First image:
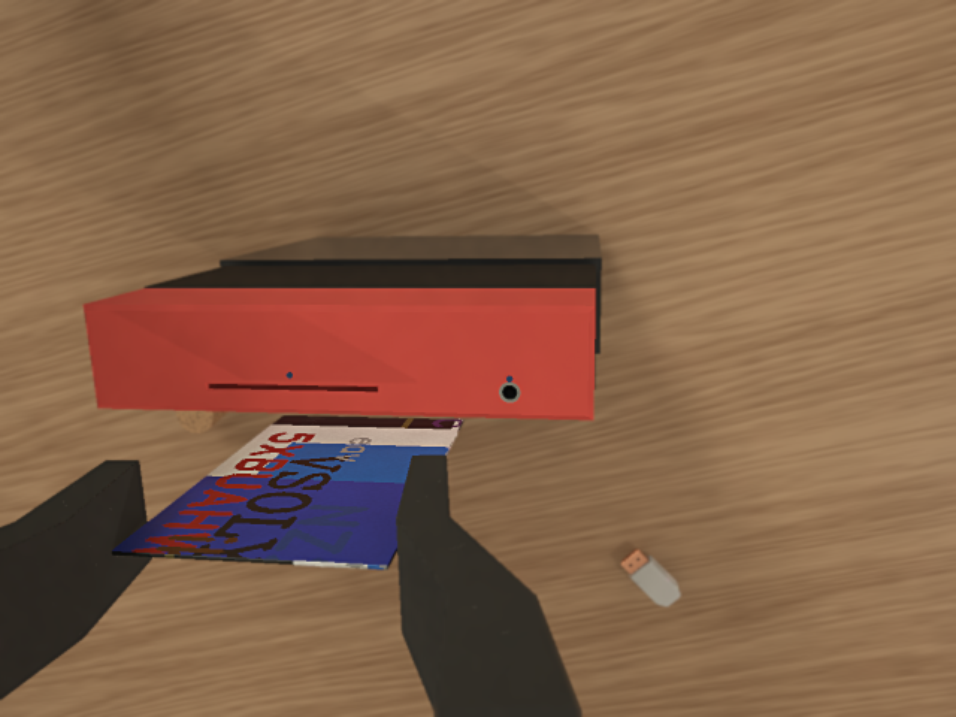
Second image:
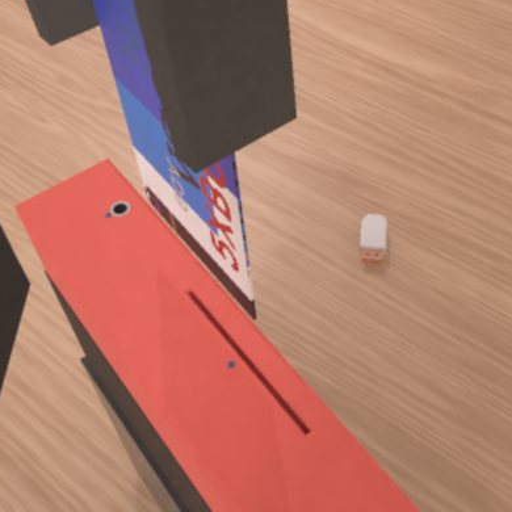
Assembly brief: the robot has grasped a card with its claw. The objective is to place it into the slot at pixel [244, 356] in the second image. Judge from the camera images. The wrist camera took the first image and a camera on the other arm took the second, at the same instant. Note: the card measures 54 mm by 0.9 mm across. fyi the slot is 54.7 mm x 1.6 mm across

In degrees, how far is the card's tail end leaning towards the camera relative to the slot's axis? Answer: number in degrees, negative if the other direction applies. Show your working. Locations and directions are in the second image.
Tip at (198, 256)
30 mm back along its center line: (183, 183)
If it were straight, that would be at (183, 183)
The difference has a component of 0.1 px towards the camera
At about 2.88 px/mm, that's 0.1 / 2.88 = 0.0 mm
Its tail end leans asin(0.0 / 30) = 0° that way
So: 0
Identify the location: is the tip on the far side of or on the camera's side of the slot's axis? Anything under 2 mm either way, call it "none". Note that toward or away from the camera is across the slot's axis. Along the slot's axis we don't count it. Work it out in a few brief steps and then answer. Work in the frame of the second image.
The second image: tip at (198, 256), slot at (244, 356)
The first image: tip at (372, 418), slot at (290, 388)
Let g be the gap along the axis, d the offset away from the second image's camera, and s the offset to the right in the second image
s ≈ -6.9 mm
In the second image it looks 29.4 mm out along the axis: 0.5 g + 0.87 d + 0.03 s = 29.4
In the first image it looks -13.3 mm out along the axis: 0.45 g - 0.45 d + 0.77 s = -13.3
Solving: g = 10.3 mm, d = 28.1 mm
So: Far side
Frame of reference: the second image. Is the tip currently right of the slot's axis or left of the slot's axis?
Left
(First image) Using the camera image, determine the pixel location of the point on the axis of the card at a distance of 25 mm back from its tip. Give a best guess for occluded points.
(346, 447)
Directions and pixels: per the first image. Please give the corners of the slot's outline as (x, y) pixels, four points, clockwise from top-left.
(209, 384), (374, 387), (374, 392), (209, 389)
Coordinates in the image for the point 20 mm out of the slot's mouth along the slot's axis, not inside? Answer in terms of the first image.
(264, 407)
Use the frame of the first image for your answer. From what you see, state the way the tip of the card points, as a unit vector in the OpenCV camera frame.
[0.14, -0.23, 0.96]
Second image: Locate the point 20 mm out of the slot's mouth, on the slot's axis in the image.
(237, 315)
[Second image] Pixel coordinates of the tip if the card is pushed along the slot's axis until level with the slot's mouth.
(203, 277)
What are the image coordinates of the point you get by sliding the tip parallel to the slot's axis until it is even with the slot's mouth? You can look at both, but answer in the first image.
(381, 408)
